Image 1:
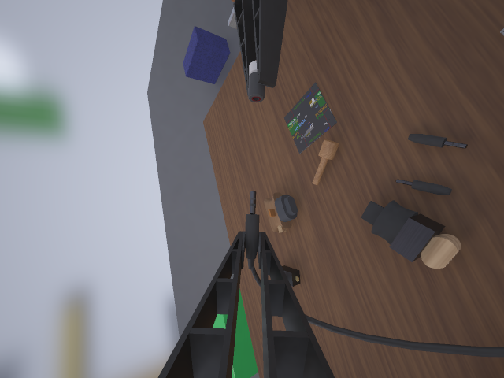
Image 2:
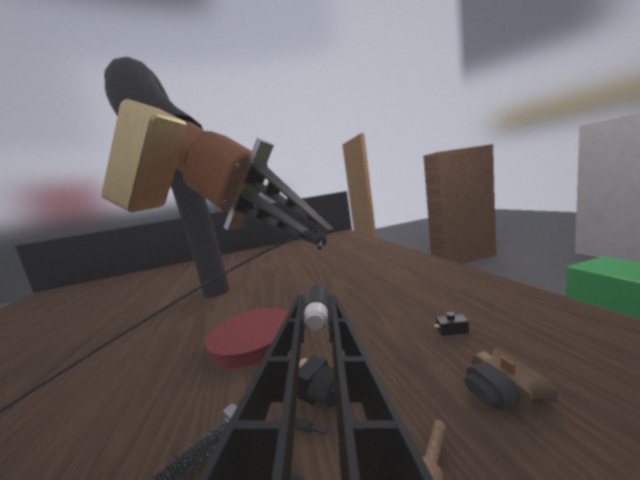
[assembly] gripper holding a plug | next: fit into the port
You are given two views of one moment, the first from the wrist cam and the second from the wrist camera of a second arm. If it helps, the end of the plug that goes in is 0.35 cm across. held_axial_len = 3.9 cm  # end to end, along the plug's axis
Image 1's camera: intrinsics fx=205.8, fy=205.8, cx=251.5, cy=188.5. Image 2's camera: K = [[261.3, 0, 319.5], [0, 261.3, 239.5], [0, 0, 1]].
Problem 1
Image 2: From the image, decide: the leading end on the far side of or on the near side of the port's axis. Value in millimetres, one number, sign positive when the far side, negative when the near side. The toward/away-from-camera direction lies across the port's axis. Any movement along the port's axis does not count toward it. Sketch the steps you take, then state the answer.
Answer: Image 2: leading end at (319, 247), port at (318, 293)
Image 1: leading end at (253, 191), port at (256, 98)
Let g be the gap along the axis, d the offset away from image 2's camera, and s the offset to the right in image 2
s ≈ -3.4 mm
In image 2 it looks 31.6 mm out along the axis: 0.51 g - 0.86 d - 0.02 s = 31.6
In image 1 it looks 50.8 mm out along the axis: 0.87 g + 0.15 d + 0.46 s = 50.8
Solving: g = 60.3 mm, d = -0.9 mm
=> -0.9

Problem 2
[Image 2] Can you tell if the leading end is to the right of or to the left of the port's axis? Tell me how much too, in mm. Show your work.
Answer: Leading end at (319, 247), port at (318, 293)
Gap along the axis ≈ 60.2 mm
Pushed straight in, it lands at (312, 290)
Its miss has a component of 6.8 px left
Scale that way ≈ 2.01 px/mm
Offset = 6.8 / 2.01 = 3.4 mm
=> 3.4 mm left
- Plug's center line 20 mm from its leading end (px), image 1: (252, 224)
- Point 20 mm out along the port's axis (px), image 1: (255, 128)
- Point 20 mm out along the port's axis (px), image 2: (320, 275)
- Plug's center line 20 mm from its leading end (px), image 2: (321, 238)
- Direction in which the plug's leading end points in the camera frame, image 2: [-0.06, 0.32, -0.95]
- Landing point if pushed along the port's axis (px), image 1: (256, 95)

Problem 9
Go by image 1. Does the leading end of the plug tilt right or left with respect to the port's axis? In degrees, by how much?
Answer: 0 degrees
